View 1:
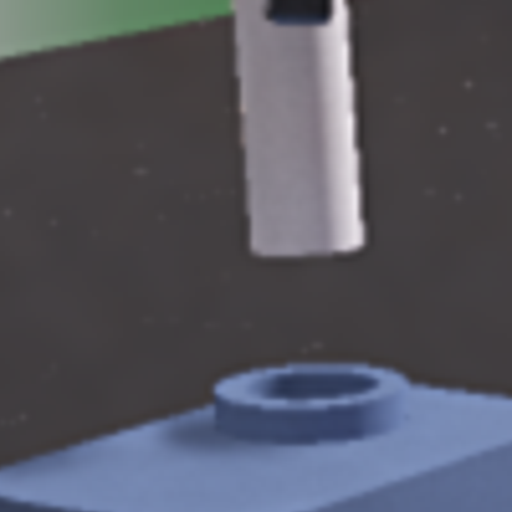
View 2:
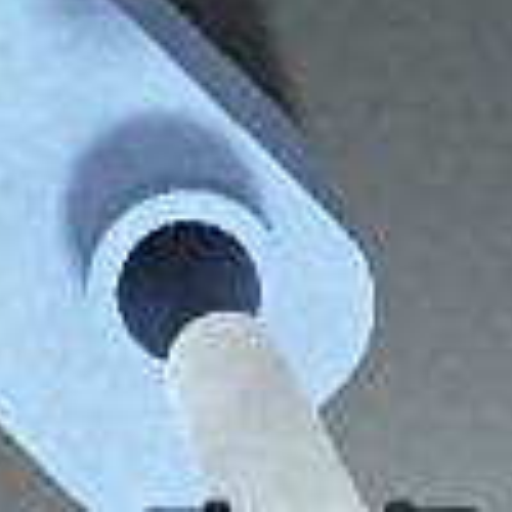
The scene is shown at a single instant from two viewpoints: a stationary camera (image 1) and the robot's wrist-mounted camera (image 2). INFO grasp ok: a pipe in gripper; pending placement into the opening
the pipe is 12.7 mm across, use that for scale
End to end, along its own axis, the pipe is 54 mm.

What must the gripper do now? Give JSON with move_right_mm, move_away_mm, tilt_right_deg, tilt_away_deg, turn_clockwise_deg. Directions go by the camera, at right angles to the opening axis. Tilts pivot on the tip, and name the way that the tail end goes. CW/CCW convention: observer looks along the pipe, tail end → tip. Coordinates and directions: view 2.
{"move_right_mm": -1.3, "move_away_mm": -0.5, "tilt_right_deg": -4, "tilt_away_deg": 1, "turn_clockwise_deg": 0}
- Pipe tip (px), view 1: (306, 247)
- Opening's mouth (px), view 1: (311, 385)
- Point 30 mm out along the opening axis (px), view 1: (302, 136)
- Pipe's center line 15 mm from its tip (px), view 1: (297, 122)
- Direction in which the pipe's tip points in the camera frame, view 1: [0.04, 0.99, 0.14]
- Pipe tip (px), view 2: (226, 374)
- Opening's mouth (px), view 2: (188, 293)
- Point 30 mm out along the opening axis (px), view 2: (236, 450)
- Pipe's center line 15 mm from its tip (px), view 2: (262, 455)
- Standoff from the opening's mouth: 16.5 mm
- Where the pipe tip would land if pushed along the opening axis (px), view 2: (201, 294)
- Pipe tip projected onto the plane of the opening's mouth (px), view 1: (311, 383)
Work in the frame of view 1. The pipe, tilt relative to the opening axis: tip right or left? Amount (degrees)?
2° right
